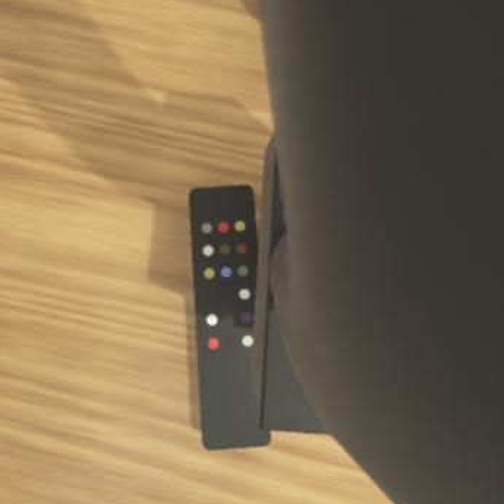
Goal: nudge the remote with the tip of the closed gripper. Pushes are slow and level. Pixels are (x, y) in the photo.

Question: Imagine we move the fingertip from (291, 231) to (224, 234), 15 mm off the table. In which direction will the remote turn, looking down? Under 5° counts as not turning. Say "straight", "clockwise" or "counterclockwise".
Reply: counterclockwise

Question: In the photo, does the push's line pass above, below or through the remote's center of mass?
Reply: Above it
